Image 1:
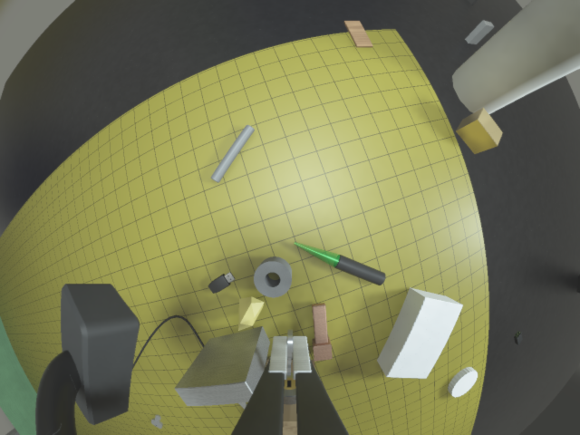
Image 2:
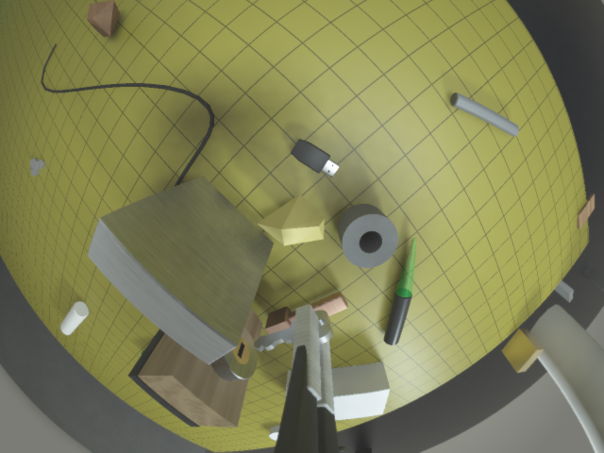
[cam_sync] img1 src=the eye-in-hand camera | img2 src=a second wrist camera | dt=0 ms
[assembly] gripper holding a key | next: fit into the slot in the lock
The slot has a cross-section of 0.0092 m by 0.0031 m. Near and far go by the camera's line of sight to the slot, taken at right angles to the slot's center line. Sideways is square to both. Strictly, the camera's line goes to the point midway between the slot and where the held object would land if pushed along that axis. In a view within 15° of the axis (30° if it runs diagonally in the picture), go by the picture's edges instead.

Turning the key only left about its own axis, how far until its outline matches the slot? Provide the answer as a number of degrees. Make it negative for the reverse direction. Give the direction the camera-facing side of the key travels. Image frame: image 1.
1
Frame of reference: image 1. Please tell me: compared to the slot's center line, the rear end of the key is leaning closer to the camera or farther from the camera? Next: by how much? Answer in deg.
5° farther
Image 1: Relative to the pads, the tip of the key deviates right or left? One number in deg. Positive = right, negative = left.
-2
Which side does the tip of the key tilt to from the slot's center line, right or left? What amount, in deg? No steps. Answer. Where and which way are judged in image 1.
2° left
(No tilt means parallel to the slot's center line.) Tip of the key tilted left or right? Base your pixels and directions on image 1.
Left
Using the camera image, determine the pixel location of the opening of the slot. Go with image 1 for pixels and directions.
(289, 383)
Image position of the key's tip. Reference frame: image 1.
(288, 375)
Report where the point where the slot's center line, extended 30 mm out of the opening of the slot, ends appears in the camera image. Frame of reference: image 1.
(289, 353)
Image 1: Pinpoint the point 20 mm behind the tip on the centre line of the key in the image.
(289, 353)
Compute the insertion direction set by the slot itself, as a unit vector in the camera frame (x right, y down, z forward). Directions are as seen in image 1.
[0.00, 1.00, 0.00]
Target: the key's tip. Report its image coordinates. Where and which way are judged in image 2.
(255, 345)
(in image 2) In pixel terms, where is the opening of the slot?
(241, 350)
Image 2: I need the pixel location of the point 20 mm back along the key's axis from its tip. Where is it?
(293, 334)
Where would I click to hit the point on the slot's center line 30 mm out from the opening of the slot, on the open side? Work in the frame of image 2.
(296, 337)
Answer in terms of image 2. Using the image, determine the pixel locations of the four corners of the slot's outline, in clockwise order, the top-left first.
(241, 341), (244, 345), (240, 359), (237, 355)
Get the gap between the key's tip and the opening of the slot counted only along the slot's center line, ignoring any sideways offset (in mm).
8.2
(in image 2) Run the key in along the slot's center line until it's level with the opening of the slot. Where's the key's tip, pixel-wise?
(241, 348)
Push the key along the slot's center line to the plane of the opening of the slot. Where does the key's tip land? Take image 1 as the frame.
(288, 383)
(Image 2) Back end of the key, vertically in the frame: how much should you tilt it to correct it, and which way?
2°, down
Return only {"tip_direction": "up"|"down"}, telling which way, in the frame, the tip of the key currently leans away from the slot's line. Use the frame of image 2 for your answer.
{"tip_direction": "down"}
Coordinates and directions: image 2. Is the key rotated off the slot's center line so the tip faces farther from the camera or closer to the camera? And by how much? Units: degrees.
5° closer
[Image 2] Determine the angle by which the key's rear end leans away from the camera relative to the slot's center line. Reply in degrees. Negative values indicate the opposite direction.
5
